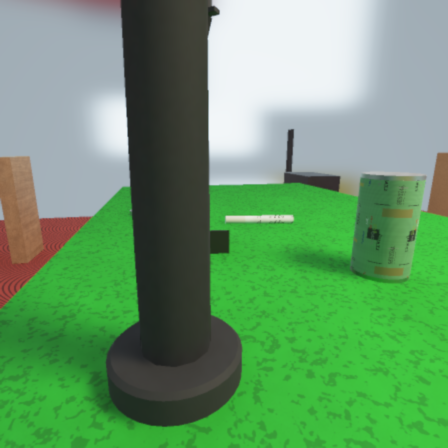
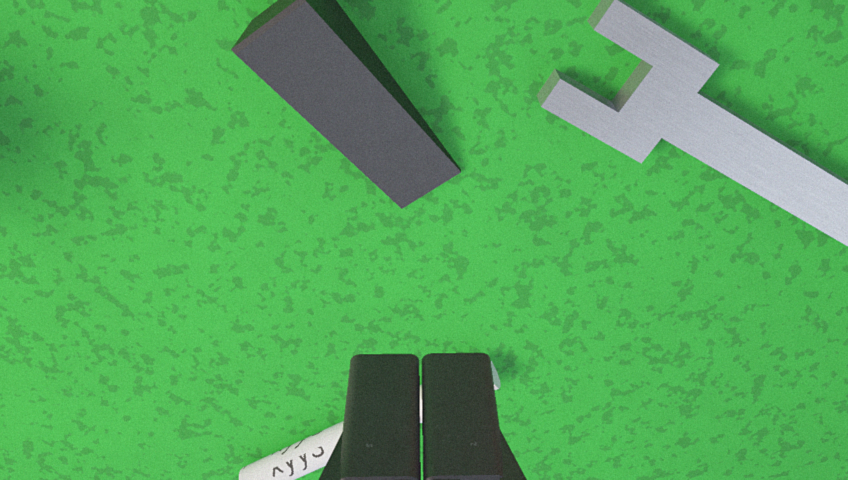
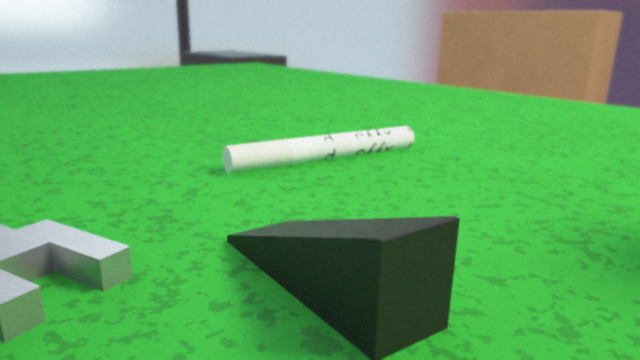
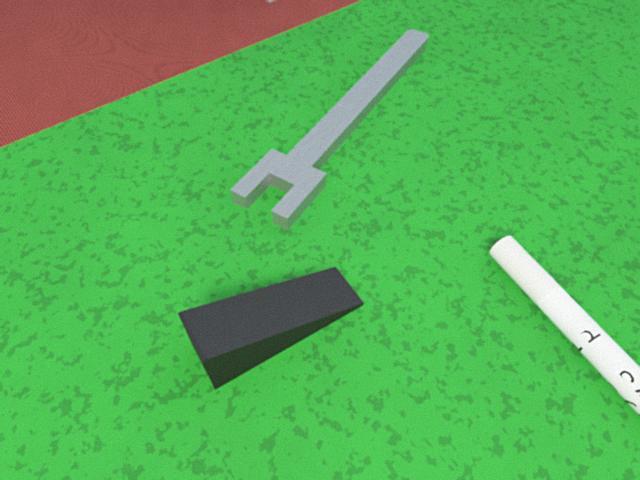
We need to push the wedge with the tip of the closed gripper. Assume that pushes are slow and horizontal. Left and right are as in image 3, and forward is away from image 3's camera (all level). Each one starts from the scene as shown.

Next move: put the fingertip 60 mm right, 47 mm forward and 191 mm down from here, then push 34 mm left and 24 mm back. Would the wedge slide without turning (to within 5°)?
No.

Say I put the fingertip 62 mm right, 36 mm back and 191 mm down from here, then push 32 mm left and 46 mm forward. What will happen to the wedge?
It slides, and turns clockwise by about 15° (seen from above).

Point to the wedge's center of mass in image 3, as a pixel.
[343, 261]
